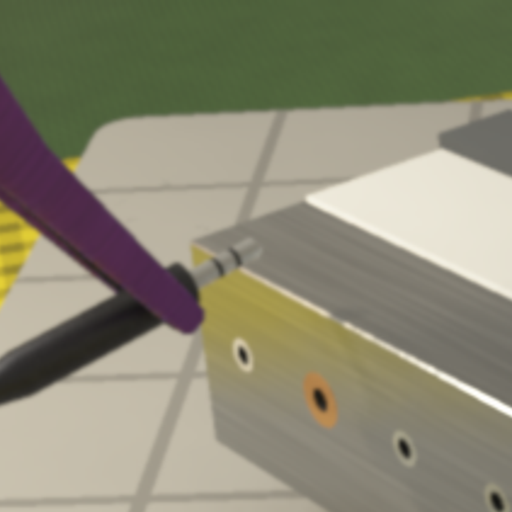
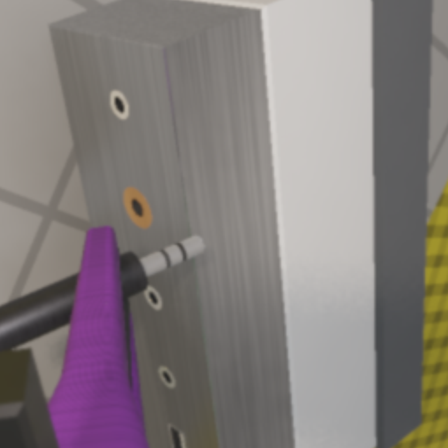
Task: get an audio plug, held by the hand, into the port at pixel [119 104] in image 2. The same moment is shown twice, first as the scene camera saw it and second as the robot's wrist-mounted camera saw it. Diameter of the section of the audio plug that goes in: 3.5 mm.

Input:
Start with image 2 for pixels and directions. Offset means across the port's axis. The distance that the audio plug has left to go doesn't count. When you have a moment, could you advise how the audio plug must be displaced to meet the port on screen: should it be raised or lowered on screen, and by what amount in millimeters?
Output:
Raised, 31.5 mm
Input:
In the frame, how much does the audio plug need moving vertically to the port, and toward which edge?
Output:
31.5 mm, toward the top edge
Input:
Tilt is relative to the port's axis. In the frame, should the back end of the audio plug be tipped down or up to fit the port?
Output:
down
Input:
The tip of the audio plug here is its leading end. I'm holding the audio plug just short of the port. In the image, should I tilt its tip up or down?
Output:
Up
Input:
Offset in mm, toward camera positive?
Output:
15.9 mm
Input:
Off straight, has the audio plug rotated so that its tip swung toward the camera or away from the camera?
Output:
Toward the camera
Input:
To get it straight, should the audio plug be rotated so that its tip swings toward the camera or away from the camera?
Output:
Away from the camera
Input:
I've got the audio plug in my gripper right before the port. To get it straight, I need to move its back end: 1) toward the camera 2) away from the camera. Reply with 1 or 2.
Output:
1
